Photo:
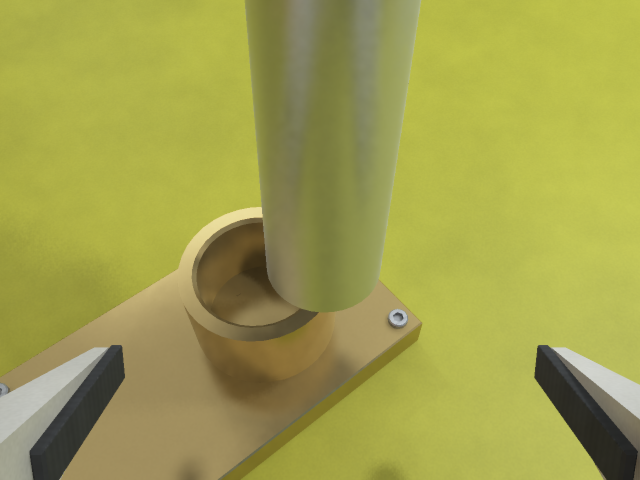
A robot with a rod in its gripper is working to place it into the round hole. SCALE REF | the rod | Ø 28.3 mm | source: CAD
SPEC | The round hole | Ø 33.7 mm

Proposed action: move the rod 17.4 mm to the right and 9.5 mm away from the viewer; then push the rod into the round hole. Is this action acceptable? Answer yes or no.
No. That move goes the wrong way. Tilt the rod's top 2.1° to the left and 5.5° toward the viewer, pivoting on its bottom. Shift the rod 17.4 mm to the left and 9.5 mm away from the viewer. Then push it straight in.
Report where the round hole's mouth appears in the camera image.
(257, 269)
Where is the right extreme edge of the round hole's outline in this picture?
(317, 263)
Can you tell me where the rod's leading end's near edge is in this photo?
(330, 312)
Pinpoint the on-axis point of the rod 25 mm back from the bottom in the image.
(326, 193)
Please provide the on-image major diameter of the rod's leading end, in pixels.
113
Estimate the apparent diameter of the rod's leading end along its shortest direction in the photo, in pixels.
89
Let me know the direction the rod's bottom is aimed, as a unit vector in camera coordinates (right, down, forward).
[-0.02, 0.65, 0.76]
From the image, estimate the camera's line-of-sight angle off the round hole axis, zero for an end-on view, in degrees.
33.0
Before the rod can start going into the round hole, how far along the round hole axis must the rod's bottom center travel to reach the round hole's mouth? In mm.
13.4 mm
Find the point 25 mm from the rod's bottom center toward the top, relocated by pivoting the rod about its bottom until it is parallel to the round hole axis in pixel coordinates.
(323, 202)
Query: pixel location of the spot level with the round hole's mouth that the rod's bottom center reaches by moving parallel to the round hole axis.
(323, 292)
